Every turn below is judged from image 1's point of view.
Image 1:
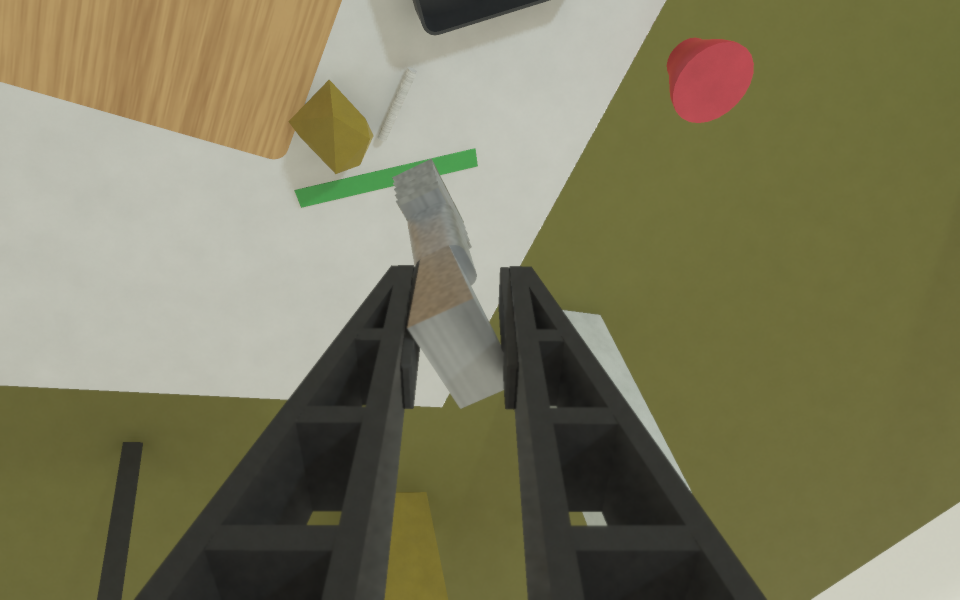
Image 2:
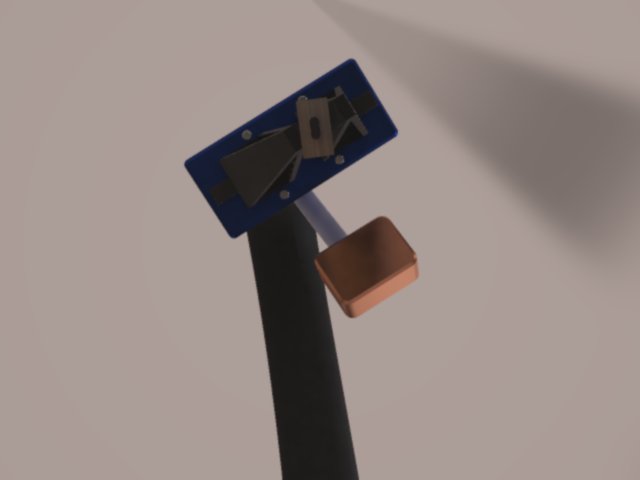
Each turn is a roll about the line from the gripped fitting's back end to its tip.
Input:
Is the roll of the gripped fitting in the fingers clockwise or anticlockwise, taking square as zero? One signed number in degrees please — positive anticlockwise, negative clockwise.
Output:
24
